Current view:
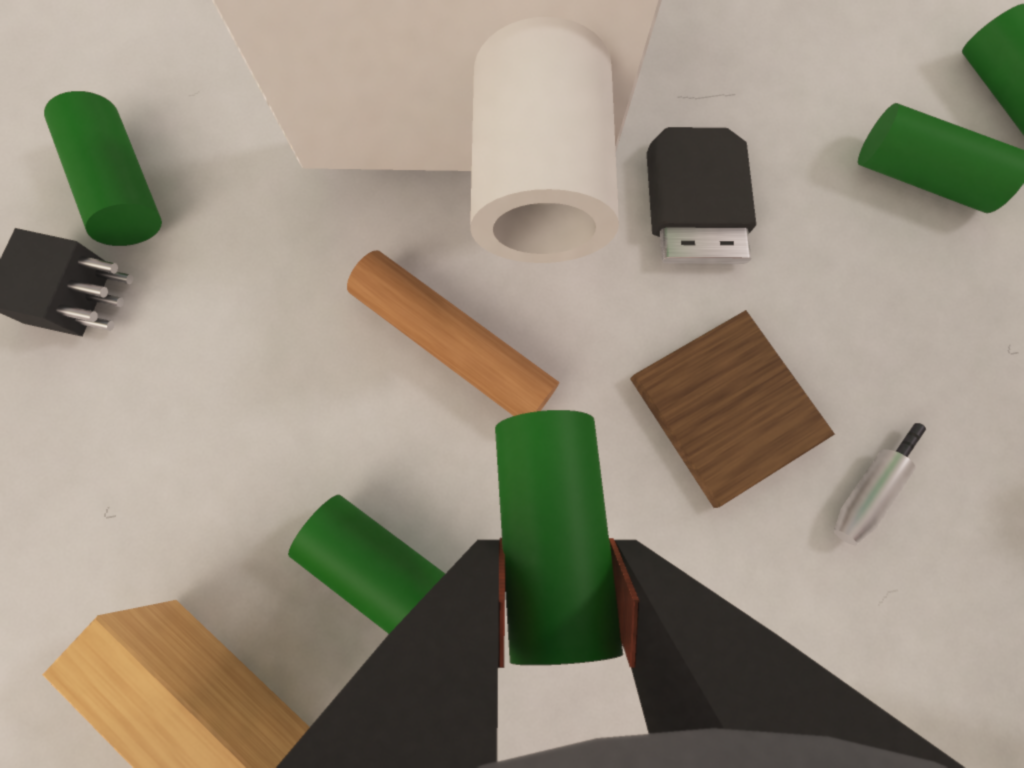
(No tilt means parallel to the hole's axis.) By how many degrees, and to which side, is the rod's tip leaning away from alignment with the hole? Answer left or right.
4 degrees, left

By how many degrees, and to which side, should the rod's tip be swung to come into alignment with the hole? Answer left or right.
4 degrees, right

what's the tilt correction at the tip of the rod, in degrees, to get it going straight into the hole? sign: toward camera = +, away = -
+5°

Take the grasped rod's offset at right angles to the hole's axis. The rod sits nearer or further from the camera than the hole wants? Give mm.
Further, 4 mm.

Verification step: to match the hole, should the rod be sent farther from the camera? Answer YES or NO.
NO

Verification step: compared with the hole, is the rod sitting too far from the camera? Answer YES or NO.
YES
